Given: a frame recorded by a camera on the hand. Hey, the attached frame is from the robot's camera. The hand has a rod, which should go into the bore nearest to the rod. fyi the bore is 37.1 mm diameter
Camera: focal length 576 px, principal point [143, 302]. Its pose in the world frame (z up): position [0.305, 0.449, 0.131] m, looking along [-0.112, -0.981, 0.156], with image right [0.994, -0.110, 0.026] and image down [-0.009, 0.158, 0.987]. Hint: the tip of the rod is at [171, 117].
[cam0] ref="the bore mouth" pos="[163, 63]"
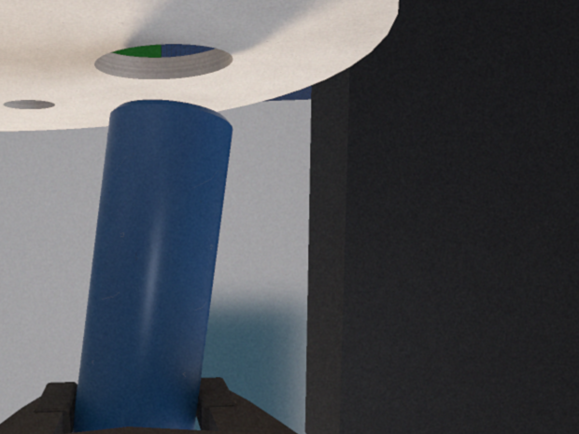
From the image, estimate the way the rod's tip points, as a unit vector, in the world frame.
[0.14, -0.13, -0.98]
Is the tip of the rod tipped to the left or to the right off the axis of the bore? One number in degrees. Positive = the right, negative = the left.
+8.2
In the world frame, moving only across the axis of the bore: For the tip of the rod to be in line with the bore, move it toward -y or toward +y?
-y
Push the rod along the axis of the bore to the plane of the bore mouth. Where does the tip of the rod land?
[170, 54]
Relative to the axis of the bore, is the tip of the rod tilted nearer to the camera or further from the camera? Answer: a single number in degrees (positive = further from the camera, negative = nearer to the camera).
+6.8
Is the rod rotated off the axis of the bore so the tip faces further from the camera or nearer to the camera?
Further
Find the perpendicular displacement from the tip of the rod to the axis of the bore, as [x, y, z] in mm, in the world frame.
[-2.5, -8.8, 0.0]
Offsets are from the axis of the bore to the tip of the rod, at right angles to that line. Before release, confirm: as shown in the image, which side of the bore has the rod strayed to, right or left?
Right
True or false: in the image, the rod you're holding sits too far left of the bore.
False
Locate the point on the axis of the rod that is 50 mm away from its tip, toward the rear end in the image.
[148, 309]
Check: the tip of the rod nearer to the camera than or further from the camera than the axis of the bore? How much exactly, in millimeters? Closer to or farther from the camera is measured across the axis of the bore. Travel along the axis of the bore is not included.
Nearer, 9 mm
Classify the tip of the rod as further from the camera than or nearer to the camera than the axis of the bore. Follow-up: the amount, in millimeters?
Nearer, 9 mm
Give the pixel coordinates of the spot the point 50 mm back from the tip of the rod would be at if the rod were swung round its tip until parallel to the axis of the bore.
[175, 308]
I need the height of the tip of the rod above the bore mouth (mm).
15 mm
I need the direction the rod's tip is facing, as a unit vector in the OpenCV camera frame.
[0.12, -0.99, -0.05]
